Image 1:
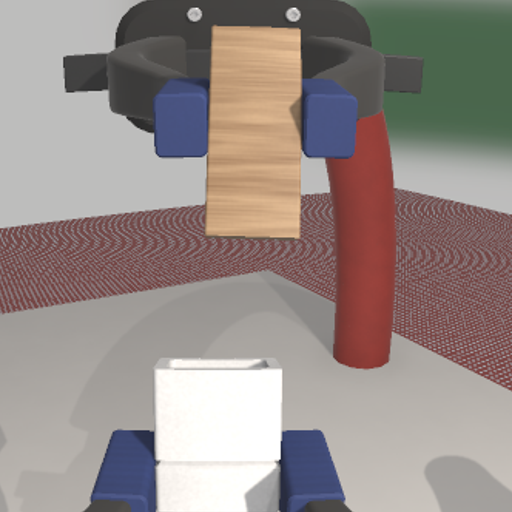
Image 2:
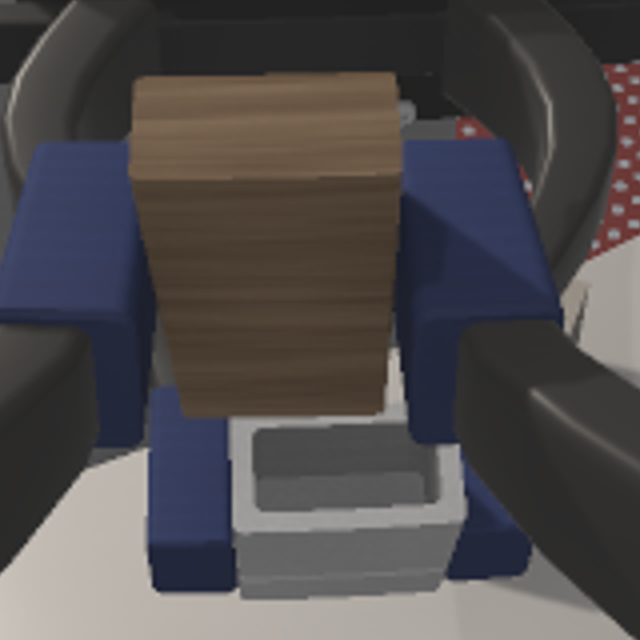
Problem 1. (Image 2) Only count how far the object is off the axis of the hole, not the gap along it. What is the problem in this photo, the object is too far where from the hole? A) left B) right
A

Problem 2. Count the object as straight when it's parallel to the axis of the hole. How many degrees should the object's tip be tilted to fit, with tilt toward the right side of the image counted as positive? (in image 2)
-2°

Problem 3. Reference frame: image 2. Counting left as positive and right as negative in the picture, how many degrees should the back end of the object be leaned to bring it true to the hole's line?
-2°
